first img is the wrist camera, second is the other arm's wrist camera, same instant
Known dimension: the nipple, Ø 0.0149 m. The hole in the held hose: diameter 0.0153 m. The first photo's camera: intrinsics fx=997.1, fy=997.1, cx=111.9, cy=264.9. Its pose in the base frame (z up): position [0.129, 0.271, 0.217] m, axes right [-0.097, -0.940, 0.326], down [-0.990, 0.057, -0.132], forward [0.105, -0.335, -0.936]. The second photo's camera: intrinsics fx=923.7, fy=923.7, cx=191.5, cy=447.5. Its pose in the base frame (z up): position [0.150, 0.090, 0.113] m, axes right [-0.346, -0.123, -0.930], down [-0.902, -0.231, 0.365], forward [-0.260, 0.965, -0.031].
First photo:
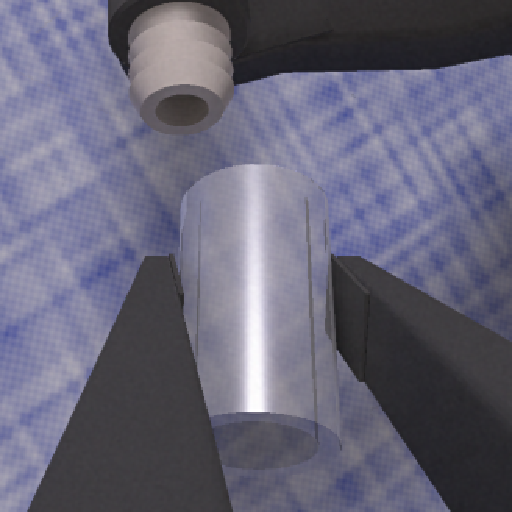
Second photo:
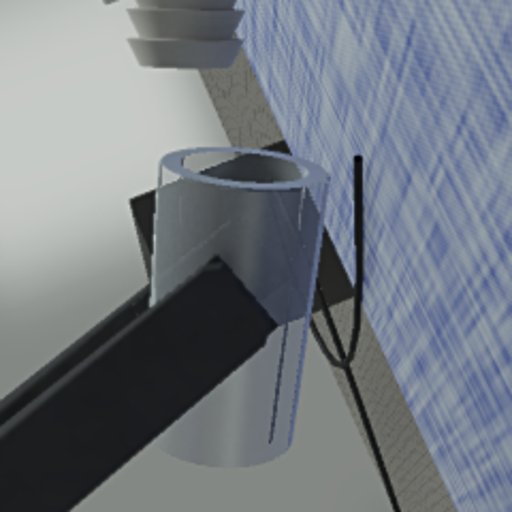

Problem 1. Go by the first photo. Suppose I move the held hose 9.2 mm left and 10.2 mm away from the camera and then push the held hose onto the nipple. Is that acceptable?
Not yet. That move goes the wrong way. Swing the held hose's tail end 3° right and 5° away from the camera, pivoting on its leading end. Shift the held hose 9.2 mm left and 10.2 mm toward the camera. Then guide it straight on.
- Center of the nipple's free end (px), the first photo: (182, 110)
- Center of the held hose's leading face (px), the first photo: (253, 208)
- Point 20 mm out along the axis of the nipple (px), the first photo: (187, 235)
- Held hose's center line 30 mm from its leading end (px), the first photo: (255, 401)
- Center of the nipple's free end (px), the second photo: (185, 66)
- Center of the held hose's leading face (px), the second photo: (244, 166)
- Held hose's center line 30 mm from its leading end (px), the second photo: (222, 389)
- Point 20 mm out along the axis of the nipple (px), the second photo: (184, 225)
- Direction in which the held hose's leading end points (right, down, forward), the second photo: [0.07, -0.86, -0.50]
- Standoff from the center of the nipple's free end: 10.4 mm
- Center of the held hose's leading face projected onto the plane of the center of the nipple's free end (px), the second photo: (247, 72)
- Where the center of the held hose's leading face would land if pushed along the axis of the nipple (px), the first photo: (249, 147)
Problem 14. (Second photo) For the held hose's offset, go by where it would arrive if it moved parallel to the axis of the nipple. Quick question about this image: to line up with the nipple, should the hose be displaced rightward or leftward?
It should be displaced leftward.
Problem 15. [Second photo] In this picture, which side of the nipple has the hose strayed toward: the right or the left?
It has strayed toward the right.
